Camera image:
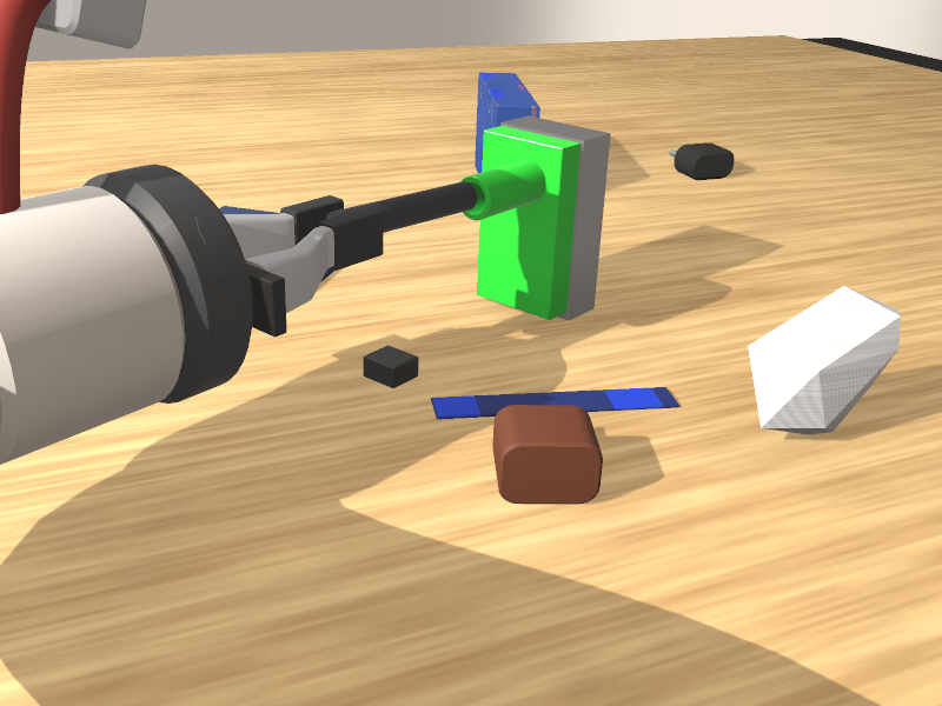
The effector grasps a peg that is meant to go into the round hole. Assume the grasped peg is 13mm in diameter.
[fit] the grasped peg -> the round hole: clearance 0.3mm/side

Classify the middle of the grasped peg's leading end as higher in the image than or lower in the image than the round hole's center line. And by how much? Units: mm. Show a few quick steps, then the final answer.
Tip at [465, 196], round hole at [472, 198]
Gap along the axis ≈ 1.3 mm
Pushed straight in, it lands at [467, 195]
Its miss has a component of 4.5 px toward the top of the picture
Scale that way ≈ 2.29 px/mm
Offset = 4.5 / 2.29 = 2.0 mm
=> higher, 2.0 mm
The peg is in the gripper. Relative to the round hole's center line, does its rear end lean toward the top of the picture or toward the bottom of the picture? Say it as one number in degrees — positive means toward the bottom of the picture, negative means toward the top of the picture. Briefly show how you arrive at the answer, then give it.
Tip at [465, 196]
30 mm back along its center line: [419, 207]
If it were straight, that would be at [419, 210]
The difference has a component of 2.6 px toward the top of the picture
At about 2.4 px/mm, that's 2.6 / 2.4 = 1.1 mm
Its rear end leans asin(1.1 / 30) = 2° that way, so its tip points toward the bottom of the picture
=> -2
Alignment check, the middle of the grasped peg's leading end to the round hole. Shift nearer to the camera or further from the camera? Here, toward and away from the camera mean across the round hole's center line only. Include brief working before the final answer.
Tip at [465, 196], round hole at [472, 198]
Gap along the axis ≈ 1.3 mm
Pushed straight in, it lands at [467, 195]
Its miss has a component of 4.1 px further from the camera
Scale that way ≈ 1.68 px/mm
Offset = 4.1 / 1.68 = 2.4 mm
=> nearer
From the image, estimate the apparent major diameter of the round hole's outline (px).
31 px
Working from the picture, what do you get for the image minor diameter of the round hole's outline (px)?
23 px
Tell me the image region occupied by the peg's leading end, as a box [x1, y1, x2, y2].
[454, 181, 476, 210]
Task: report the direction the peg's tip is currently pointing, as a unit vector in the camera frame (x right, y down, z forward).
[0.65, -0.27, 0.71]
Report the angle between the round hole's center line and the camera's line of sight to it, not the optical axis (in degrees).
42°
